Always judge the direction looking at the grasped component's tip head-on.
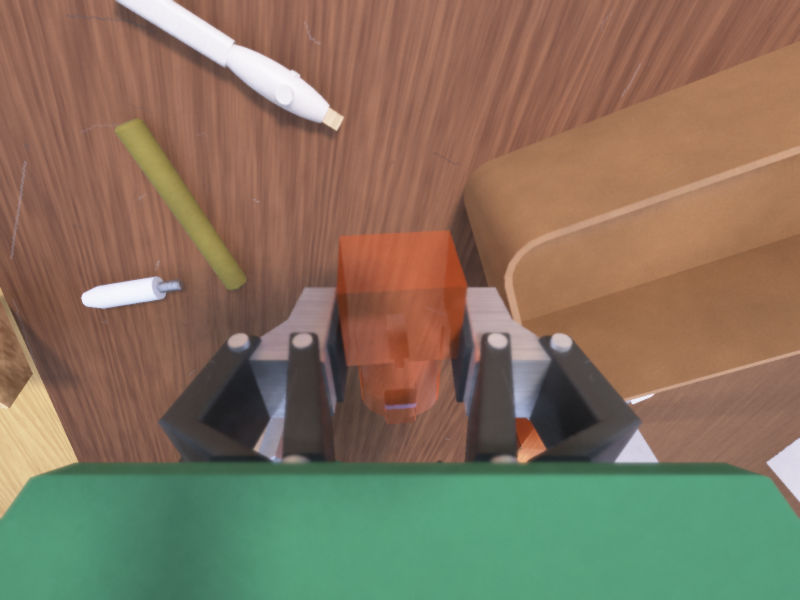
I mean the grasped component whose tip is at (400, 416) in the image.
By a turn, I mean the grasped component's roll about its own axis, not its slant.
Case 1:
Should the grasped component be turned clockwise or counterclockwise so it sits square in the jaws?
counterclockwise

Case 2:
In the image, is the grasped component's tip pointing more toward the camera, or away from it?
away
